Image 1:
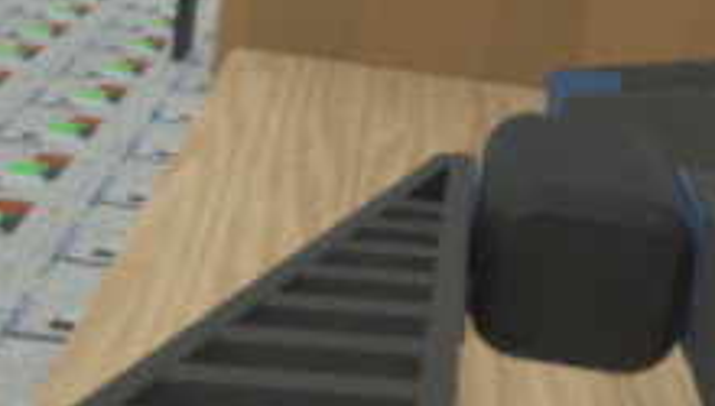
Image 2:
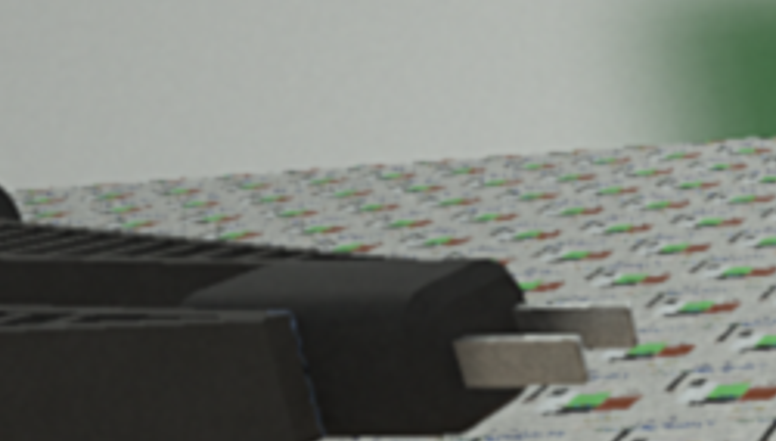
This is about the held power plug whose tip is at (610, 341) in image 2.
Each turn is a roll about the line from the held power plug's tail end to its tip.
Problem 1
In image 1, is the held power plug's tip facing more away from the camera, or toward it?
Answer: away

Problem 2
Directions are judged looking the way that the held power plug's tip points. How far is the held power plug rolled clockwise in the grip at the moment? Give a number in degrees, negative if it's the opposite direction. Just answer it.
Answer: +5

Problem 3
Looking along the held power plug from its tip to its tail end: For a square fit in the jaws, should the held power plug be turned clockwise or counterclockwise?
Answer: clockwise
